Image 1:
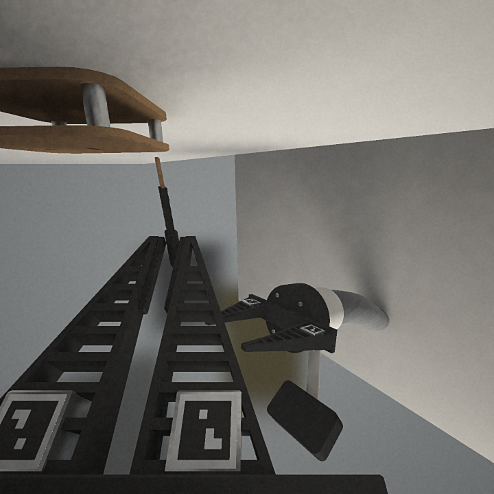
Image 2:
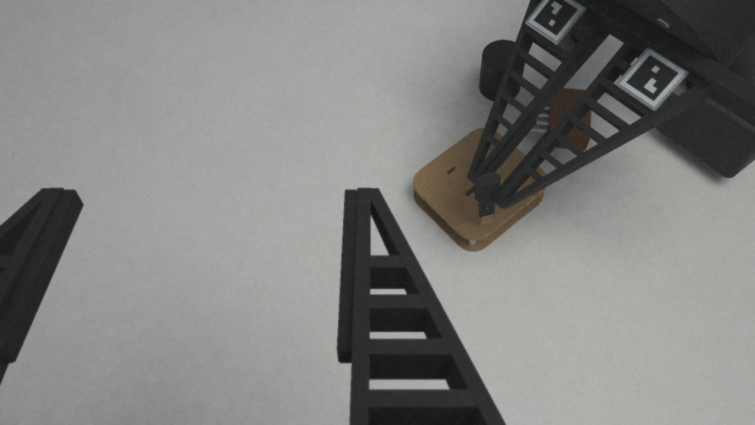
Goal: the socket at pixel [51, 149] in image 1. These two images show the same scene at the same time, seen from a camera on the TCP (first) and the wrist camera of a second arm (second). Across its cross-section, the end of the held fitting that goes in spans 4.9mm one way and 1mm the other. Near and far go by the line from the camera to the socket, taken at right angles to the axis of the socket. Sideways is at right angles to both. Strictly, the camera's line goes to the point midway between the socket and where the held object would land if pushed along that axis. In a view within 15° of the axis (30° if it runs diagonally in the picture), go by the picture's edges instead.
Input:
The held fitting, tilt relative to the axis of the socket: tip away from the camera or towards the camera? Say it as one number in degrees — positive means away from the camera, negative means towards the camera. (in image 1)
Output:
-6
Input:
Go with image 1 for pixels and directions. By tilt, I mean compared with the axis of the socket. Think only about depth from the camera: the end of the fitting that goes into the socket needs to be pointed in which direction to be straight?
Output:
Away from the camera
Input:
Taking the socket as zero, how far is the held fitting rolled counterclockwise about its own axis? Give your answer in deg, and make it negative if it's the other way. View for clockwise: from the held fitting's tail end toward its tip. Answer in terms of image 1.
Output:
-27
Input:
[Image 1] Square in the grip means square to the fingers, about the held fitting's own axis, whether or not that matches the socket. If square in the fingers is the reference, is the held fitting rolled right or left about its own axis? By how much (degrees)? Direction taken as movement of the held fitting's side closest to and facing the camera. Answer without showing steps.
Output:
Right, 28°
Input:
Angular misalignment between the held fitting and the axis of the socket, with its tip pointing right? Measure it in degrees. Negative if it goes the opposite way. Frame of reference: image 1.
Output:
-6
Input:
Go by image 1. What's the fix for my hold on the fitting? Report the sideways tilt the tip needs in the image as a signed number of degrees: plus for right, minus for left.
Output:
6°
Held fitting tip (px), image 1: (156, 157)
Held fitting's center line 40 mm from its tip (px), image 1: (174, 251)
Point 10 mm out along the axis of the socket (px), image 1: (57, 179)
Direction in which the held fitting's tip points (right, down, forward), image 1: [-0.06, -0.91, -0.41]
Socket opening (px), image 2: (451, 170)
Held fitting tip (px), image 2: (486, 222)
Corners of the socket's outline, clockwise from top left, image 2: (446, 172), (454, 165), (457, 167), (448, 174)
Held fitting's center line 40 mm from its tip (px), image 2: (487, 186)
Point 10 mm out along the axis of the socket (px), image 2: (452, 158)
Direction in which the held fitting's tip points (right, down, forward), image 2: [0.16, 0.38, 0.91]
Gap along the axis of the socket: 3 mm
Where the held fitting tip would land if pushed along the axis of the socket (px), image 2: (485, 225)
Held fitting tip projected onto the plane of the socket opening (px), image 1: (156, 150)
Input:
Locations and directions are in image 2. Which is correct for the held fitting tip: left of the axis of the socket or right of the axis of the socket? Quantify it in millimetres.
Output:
Right, 19 mm
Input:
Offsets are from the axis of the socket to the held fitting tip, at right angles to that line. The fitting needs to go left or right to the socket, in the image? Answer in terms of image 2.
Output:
Left
